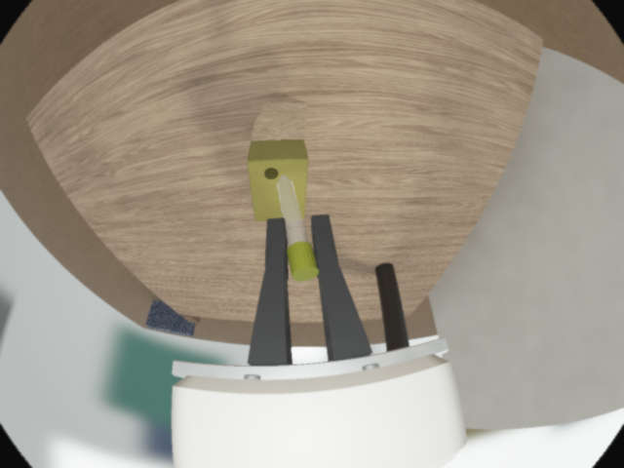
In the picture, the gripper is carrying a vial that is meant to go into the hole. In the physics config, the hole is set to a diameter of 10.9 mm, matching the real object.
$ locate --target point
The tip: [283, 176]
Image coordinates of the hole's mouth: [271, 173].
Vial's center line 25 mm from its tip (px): [288, 199]
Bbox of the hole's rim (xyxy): [264, 167, 278, 179]
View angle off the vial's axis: 34.6 degrees
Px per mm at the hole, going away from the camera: 1.1
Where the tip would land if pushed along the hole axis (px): [282, 163]
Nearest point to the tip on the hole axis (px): [271, 187]

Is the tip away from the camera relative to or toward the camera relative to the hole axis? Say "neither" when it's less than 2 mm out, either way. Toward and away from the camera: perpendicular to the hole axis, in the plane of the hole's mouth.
Toward

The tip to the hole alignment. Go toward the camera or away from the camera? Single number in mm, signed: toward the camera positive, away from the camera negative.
-9

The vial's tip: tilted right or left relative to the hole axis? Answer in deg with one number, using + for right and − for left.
-4.6

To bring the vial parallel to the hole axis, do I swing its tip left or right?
Right
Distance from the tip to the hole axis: 12 mm
